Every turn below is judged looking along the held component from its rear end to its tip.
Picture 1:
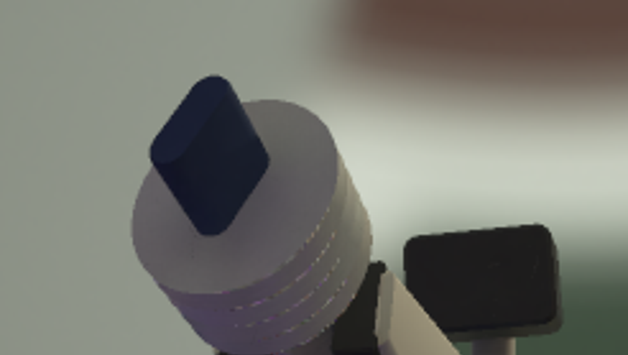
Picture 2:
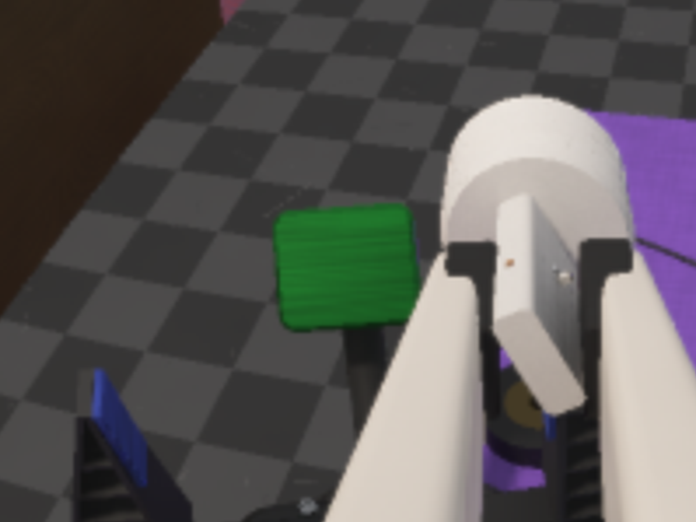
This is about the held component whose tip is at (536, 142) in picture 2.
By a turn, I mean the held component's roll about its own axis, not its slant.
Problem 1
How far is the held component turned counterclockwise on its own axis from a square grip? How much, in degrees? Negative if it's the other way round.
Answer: 26

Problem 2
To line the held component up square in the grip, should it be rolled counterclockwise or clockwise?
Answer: clockwise

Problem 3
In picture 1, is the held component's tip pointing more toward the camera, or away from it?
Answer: toward
